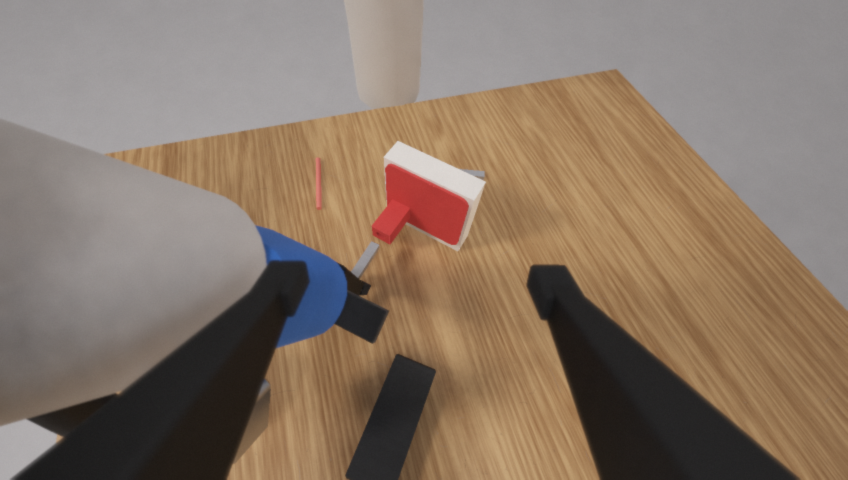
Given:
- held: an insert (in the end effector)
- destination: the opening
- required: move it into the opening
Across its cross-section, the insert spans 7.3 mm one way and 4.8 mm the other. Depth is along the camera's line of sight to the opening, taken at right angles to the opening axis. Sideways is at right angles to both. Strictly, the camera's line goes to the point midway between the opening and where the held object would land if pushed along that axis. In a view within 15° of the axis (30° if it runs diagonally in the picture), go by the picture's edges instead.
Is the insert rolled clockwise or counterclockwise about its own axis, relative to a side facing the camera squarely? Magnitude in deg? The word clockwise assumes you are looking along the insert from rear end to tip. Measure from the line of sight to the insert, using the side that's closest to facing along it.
Can't tell exactly from this view: probably between 12° counterclockwise and 63° counterclockwise. A closer look or another angle would help.
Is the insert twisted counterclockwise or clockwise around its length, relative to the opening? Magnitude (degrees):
Unclear from this view: probably between 42° clockwise and 8° counterclockwise. I'd look again from closer, or from another side.
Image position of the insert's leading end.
[375, 244]
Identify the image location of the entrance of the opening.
[380, 235]
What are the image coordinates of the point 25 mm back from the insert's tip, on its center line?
[359, 269]
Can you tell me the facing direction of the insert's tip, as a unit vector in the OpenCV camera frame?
[0.44, -0.76, 0.47]
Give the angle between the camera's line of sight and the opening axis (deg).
66°
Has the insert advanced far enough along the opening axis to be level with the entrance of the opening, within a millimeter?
No
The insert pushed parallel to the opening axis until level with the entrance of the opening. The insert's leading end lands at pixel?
[381, 237]
